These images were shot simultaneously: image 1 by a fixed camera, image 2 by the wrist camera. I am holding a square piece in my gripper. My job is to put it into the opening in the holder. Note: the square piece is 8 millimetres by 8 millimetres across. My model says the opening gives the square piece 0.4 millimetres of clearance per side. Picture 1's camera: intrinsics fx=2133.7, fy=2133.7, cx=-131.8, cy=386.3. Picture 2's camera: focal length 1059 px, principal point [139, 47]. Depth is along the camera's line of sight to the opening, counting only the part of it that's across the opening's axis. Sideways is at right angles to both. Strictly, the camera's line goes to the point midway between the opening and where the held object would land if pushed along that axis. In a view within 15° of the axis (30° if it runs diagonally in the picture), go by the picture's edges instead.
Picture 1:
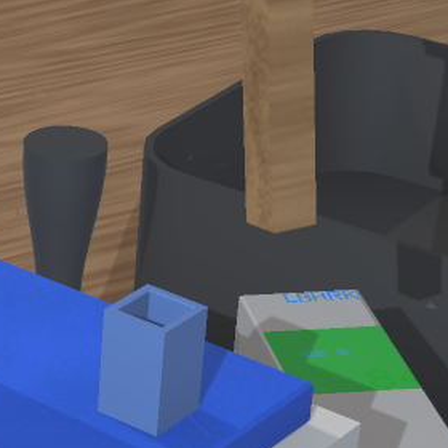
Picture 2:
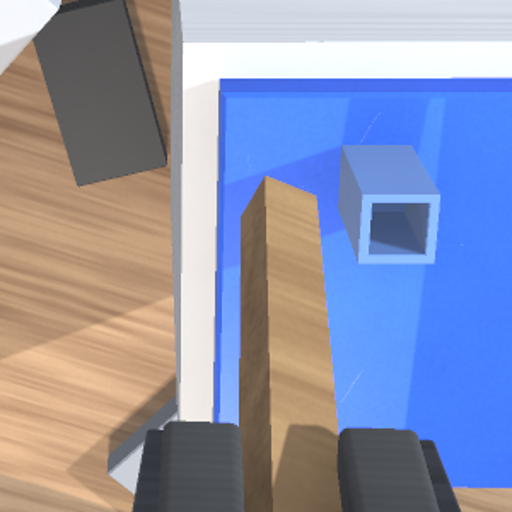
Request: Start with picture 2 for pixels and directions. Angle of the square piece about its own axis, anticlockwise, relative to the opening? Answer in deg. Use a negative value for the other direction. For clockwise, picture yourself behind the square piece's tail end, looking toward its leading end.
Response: -23
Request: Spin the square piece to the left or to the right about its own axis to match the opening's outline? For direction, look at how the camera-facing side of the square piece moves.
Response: left
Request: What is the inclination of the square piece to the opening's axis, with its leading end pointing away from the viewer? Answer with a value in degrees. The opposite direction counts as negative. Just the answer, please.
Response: -8
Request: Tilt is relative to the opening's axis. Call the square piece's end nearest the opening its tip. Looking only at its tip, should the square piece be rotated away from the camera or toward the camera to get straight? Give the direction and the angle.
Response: Away from the camera, 8°
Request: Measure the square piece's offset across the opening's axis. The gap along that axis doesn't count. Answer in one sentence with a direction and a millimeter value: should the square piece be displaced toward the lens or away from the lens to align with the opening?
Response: It should be displaced 16.0 mm away from the lens.
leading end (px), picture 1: [281, 224]
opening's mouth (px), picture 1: [156, 308]
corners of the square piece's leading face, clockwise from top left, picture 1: [246, 224], [287, 215], [316, 225], [274, 234]
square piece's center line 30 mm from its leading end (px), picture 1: [277, 40]
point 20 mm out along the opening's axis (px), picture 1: [164, 195]
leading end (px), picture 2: [278, 204]
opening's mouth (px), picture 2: [398, 229]
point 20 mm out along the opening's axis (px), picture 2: [431, 298]
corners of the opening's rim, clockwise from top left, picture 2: [372, 203], [429, 203], [425, 254], [368, 254]
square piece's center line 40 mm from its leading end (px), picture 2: [287, 426]
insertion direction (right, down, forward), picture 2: [0.01, -0.30, 0.95]
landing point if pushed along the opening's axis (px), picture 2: [270, 173]
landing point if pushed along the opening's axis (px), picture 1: [274, 283]
